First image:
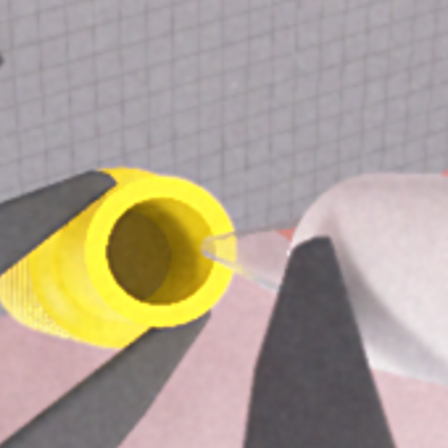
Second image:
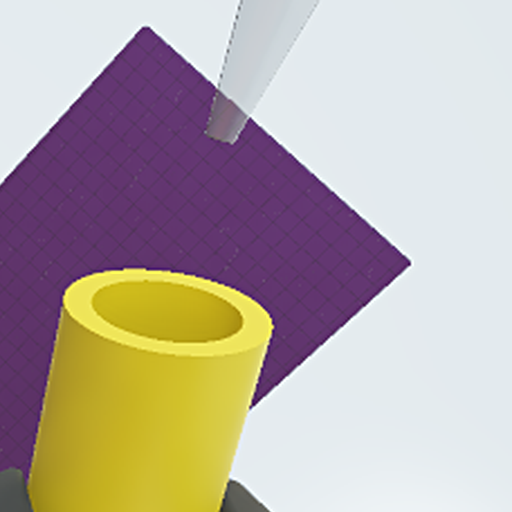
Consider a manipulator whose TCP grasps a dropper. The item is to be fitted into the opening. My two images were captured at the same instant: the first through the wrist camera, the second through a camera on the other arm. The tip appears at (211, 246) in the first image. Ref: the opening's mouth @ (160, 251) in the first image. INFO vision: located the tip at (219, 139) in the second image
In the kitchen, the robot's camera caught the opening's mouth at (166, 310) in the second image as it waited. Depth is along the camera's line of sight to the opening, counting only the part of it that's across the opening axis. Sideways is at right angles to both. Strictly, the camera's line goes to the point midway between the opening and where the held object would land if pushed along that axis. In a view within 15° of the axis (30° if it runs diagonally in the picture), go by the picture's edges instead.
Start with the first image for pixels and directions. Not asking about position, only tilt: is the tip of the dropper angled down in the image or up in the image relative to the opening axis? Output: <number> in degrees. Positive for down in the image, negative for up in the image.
-5.1
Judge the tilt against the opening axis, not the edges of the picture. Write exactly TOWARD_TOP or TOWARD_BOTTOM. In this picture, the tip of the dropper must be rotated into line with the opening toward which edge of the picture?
TOWARD_BOTTOM
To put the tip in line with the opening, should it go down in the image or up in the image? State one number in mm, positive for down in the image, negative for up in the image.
0.1
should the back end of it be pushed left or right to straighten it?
left
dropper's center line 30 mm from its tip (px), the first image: (376, 269)
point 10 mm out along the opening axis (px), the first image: (176, 249)
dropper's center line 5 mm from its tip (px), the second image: (247, 72)
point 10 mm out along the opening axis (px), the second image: (195, 190)
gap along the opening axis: 13.2 mm
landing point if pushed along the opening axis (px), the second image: (179, 298)
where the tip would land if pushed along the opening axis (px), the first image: (187, 250)
